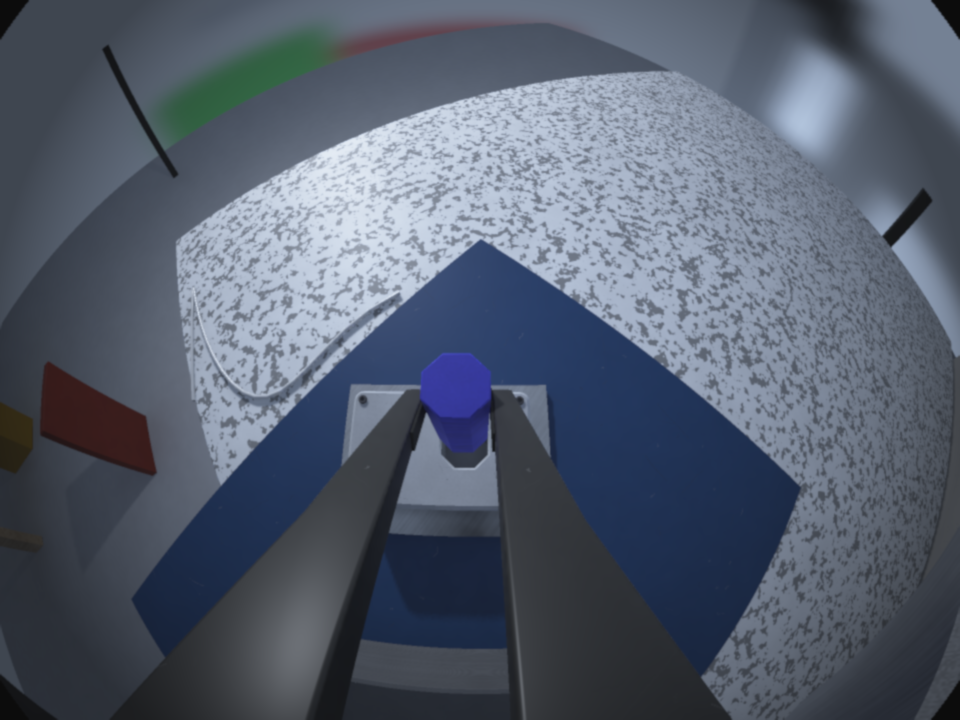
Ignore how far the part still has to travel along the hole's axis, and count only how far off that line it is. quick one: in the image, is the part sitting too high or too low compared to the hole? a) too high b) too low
a
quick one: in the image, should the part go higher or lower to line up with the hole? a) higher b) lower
b
